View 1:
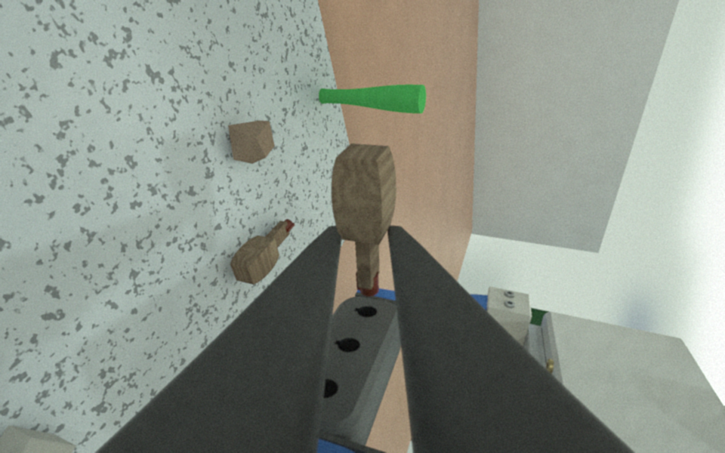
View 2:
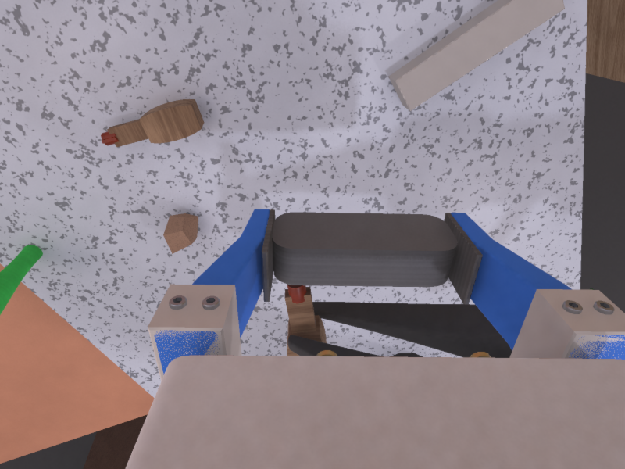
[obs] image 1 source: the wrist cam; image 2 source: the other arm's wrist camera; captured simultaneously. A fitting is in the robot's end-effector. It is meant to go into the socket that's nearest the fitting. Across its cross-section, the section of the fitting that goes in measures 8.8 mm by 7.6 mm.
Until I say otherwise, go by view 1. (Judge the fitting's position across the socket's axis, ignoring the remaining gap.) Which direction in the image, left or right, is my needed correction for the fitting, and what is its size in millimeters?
Left, 1 mm
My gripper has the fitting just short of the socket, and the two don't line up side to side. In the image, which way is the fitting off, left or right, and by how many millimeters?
Right, 1 mm
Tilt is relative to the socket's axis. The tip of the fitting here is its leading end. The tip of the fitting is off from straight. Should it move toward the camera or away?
toward
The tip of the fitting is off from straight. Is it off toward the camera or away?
away
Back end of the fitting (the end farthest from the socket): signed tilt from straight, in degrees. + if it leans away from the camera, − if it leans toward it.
-8°
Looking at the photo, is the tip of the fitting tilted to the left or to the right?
To the right.
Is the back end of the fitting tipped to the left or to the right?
left
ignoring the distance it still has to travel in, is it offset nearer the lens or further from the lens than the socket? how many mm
further from the lens, 3 mm
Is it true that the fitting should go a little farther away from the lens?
No
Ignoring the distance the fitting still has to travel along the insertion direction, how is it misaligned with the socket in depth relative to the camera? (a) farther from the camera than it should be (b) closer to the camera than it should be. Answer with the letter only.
a
